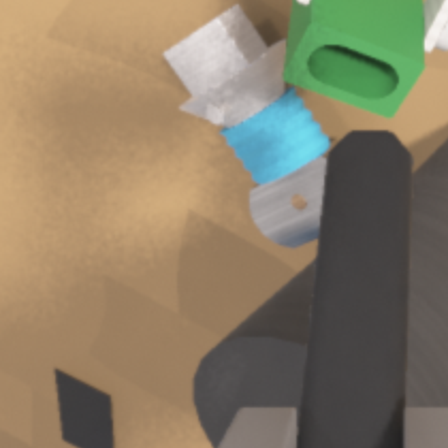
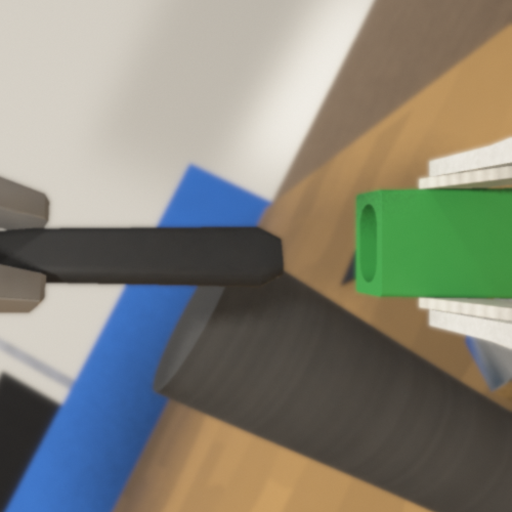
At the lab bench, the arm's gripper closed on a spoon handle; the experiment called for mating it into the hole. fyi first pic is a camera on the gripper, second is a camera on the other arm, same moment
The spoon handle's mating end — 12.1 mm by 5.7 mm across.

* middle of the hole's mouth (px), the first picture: (353, 72)
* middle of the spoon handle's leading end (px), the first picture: (371, 138)
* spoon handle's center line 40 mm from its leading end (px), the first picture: (353, 391)
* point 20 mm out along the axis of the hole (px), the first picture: (348, 165)
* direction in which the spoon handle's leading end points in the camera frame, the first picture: [0.03, -0.77, 0.64]
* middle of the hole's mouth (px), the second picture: (368, 243)
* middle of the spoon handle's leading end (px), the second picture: (281, 256)
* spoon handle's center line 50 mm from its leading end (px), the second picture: (20, 255)
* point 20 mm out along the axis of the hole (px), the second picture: (253, 243)
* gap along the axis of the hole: 15 mm
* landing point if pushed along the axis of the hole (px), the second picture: (372, 256)
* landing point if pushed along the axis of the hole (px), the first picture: (373, 68)
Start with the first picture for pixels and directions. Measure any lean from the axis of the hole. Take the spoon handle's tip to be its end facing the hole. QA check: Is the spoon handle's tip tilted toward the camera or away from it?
The tip is tilted 4° toward the camera.
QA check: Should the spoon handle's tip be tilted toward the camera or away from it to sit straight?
The tip should be tilted 4° away from the camera.
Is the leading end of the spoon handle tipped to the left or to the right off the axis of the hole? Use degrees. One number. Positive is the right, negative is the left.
+1
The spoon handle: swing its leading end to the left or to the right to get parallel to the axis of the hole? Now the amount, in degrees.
left, 1 deg
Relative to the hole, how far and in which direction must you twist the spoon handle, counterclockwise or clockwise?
Twist it 26° clockwise.
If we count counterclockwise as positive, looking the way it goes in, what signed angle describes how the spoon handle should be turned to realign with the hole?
-26°
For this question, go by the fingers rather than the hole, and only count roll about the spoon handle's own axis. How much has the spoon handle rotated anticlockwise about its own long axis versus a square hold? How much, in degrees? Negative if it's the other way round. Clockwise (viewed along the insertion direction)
0
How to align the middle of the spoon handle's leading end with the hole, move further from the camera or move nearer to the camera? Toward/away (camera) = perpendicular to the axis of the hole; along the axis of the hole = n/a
further
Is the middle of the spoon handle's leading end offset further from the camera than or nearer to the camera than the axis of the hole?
nearer
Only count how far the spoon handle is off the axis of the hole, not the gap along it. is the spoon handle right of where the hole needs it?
yes
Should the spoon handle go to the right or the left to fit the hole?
It should go to the left.
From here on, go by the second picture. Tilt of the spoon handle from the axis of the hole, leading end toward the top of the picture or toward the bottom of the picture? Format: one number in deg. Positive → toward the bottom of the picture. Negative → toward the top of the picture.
0
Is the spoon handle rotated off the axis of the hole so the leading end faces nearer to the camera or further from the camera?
nearer
